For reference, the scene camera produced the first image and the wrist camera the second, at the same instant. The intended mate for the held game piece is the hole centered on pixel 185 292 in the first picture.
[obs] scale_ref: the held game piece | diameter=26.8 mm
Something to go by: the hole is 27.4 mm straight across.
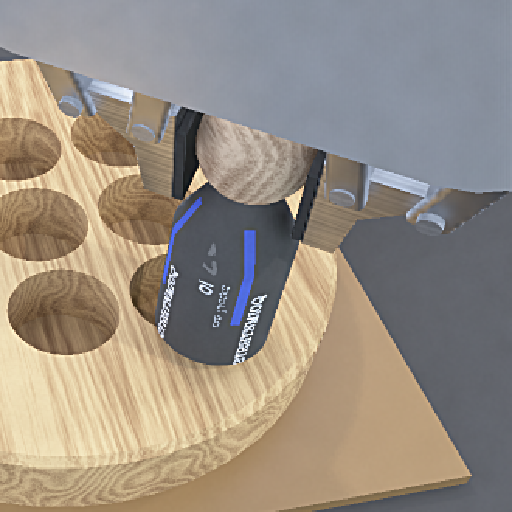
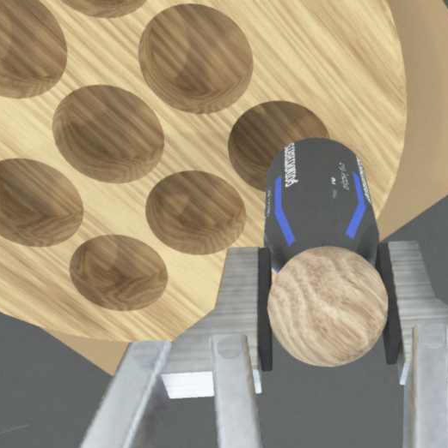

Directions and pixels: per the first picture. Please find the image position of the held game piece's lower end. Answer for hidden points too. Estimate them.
(211, 321)

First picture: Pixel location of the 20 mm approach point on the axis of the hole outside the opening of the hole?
(198, 235)

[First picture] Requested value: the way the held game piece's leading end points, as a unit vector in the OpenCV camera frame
[-0.02, 0.64, 0.77]

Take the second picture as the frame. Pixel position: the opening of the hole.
(280, 149)

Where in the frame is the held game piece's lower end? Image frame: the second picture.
(316, 182)

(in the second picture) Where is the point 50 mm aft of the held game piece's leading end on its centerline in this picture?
(327, 294)

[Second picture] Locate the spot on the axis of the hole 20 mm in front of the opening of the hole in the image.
(279, 184)

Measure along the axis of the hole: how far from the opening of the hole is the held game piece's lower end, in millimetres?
3.1 mm

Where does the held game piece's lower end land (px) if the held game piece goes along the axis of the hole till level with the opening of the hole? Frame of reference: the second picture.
(315, 177)

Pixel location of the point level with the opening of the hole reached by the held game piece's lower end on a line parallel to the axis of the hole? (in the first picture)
(209, 330)

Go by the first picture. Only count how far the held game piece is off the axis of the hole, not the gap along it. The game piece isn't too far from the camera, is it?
No, it isn't.

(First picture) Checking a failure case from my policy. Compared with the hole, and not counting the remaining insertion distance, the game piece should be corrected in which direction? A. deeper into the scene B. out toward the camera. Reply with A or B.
A

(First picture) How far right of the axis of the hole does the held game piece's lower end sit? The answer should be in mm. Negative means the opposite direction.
7.7

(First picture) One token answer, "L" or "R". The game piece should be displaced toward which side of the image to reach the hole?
L

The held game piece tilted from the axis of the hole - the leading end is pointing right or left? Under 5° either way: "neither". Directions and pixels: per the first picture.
neither

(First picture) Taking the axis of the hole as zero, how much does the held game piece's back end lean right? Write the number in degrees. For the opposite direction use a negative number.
0.0
